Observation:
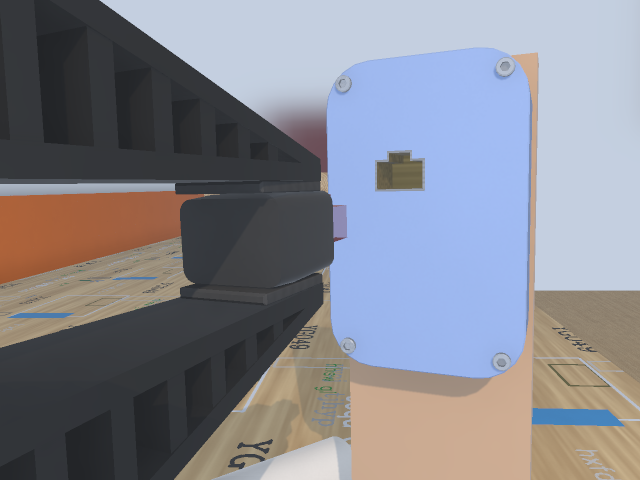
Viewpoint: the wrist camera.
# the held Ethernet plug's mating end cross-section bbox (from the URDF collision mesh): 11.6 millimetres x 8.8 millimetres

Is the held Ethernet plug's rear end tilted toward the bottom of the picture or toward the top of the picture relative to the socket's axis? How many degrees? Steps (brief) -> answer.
Leading end at [320, 221]
30 mm back along its center line: [245, 238]
If it were straight, that would be at [244, 234]
The difference has a component of 4.5 px toward the bottom of the picture
At about 6.45 px/mm, that's 4.5 / 6.45 = 0.7 mm
Its rear end leans asin(0.7 / 30) = 1° that way, so its leading end points toward the top of the picture
=> Down, 1°
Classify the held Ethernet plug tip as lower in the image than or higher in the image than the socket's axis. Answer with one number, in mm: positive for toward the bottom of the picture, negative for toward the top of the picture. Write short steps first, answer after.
Leading end at [320, 221], socket at [399, 175]
Gap along the axis ≈ 36.3 mm
Pushed straight in, it lands at [373, 211]
Its miss has a component of 34.4 px toward the bottom of the picture
Scale that way ≈ 3.79 px/mm
Offset = 34.4 / 3.79 = 9.1 mm
=> 9.1
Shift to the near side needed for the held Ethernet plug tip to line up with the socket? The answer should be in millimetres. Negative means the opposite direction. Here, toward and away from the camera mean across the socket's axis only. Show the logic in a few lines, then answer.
Leading end at [320, 221], socket at [399, 175]
Gap along the axis ≈ 36.3 mm
Pushed straight in, it lands at [373, 211]
Its miss has a component of 28.1 px to the far side
Scale that way ≈ 3.66 px/mm
Offset = 28.1 / 3.66 = 7.7 mm
=> 7.7
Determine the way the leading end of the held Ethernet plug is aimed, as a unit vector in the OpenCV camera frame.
[0.40, -0.12, 0.91]
